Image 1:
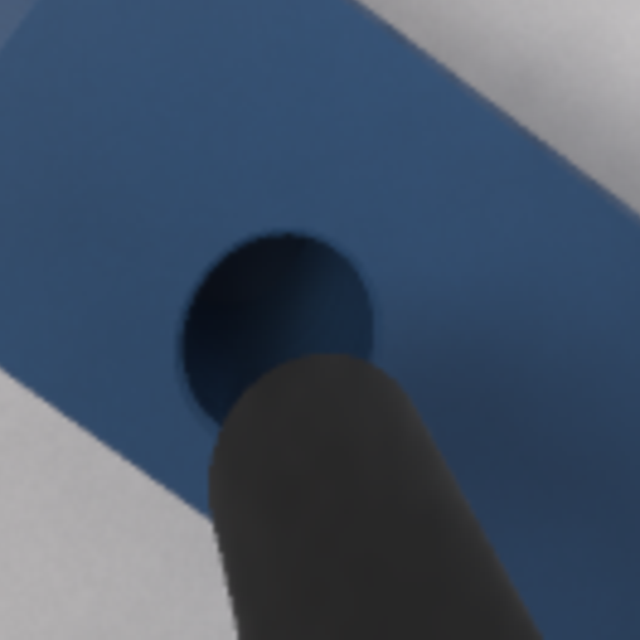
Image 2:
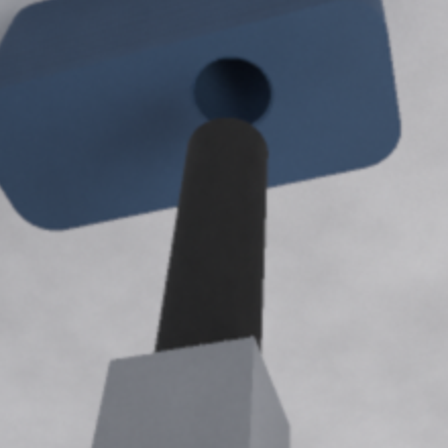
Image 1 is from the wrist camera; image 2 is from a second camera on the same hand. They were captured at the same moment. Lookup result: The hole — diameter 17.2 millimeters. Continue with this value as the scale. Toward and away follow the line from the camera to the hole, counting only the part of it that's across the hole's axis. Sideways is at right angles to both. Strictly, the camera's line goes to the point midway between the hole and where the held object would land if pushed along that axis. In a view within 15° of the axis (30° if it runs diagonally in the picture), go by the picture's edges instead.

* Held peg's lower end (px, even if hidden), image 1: (314,460)
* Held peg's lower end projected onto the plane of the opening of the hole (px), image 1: (270,344)
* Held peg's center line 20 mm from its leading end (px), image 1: (373,615)
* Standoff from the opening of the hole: 21.6 mm
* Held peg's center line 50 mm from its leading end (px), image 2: (210,330)
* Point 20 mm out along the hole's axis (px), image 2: (226,147)
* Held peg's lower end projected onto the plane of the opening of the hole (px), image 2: (233,92)
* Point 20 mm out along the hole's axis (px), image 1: (322,446)
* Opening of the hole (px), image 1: (280,340)
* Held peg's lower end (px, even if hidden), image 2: (228,148)
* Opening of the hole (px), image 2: (232,96)

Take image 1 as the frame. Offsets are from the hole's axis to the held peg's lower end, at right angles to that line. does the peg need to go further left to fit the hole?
no

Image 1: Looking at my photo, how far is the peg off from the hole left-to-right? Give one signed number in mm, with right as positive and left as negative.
-0.9 mm
